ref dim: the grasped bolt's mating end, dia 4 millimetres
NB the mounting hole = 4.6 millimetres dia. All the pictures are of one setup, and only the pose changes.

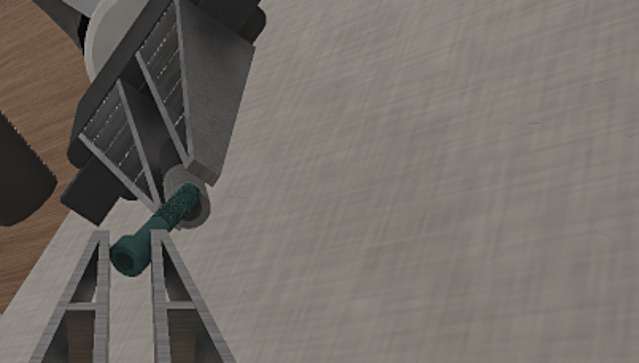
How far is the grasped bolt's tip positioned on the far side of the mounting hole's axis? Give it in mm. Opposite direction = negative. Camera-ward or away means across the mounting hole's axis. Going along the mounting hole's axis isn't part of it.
-3.1
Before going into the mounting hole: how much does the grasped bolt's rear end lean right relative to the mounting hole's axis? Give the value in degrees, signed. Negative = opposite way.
-33

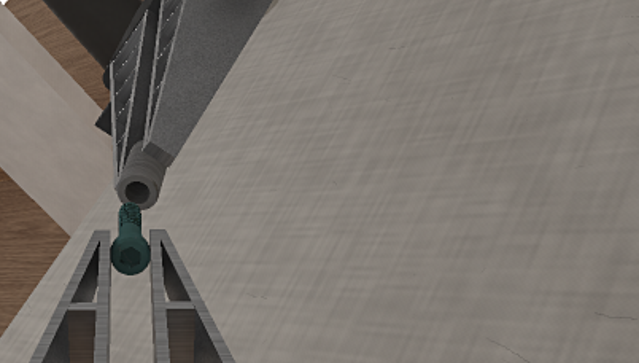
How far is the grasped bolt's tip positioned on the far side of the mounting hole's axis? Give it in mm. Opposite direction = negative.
1.0
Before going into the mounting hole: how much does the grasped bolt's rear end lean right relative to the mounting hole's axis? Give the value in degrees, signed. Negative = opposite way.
6
